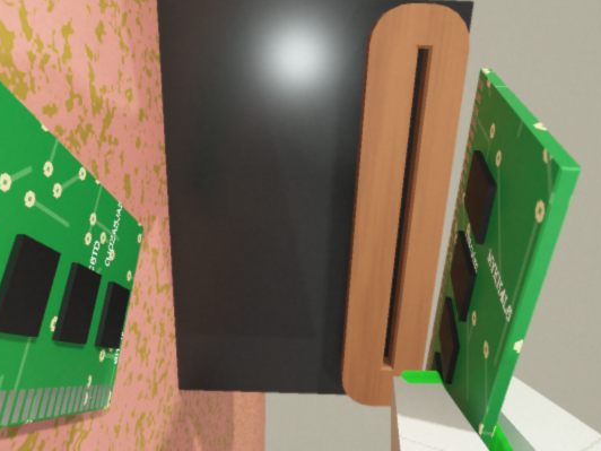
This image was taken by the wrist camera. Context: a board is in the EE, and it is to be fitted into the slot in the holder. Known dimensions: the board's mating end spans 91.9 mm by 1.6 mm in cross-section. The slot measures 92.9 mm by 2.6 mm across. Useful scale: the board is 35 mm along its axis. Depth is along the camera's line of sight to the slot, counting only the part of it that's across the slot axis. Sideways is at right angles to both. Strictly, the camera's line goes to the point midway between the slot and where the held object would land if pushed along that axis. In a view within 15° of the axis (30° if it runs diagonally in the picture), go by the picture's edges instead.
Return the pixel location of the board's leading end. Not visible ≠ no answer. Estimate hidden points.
(443, 294)
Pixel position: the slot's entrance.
(403, 226)
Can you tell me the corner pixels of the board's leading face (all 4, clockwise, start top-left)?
(477, 83), (488, 83), (421, 424), (415, 423)
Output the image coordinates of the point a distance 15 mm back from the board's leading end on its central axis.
(452, 354)
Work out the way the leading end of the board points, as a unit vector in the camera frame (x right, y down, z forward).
[0.19, -0.46, 0.87]
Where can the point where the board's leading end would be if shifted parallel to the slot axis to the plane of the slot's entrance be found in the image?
(406, 234)
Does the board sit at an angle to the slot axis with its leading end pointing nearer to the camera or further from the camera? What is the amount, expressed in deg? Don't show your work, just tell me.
nearer, 4°
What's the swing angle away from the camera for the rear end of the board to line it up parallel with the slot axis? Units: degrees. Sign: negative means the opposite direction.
-4
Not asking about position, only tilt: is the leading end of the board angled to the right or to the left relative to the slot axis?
right
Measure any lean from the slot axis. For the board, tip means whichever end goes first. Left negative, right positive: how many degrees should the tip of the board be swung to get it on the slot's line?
-16°
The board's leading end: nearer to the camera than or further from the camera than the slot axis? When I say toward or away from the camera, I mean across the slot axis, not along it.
further
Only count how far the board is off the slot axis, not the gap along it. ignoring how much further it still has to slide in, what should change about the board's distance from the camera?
make it closer
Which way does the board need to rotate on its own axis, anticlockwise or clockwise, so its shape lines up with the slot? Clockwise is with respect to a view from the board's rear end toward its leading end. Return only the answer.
clockwise
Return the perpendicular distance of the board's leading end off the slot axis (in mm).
2.6 mm
